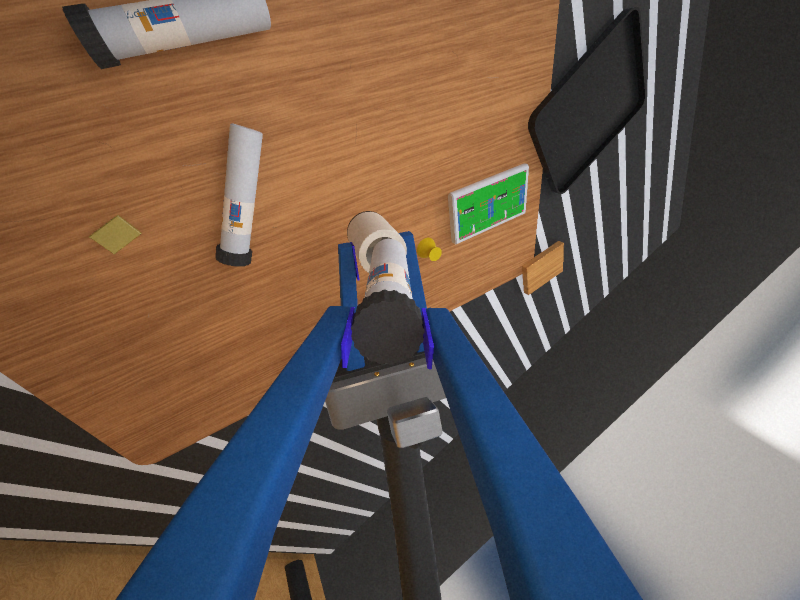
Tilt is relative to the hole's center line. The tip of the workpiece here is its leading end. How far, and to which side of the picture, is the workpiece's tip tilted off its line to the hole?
16° to the right
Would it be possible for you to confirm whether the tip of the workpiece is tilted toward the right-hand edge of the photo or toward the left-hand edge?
It is tilted toward the right-hand edge.
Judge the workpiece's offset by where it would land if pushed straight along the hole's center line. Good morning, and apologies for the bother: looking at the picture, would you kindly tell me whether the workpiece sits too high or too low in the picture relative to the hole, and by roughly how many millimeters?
Too high, by 5.2 mm
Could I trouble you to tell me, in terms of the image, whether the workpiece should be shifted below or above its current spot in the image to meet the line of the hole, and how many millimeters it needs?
Below, 5.2 mm
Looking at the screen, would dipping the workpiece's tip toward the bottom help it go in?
No
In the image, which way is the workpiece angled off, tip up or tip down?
Tip down
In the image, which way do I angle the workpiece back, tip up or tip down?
Tip up
